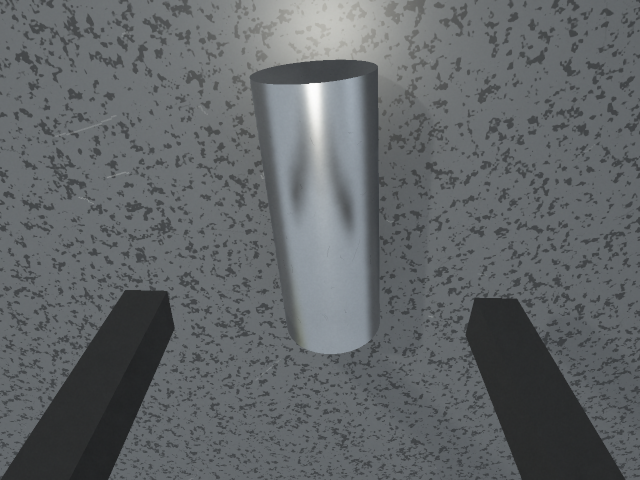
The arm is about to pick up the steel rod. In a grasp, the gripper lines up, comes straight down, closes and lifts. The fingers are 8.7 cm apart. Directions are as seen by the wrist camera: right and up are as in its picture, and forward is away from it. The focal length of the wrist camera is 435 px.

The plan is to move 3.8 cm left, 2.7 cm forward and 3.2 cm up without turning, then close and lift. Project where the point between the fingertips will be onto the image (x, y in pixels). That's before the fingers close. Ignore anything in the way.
[212, 209]

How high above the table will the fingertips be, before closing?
2.0 cm

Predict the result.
A finger hits the steel rod on the way in.
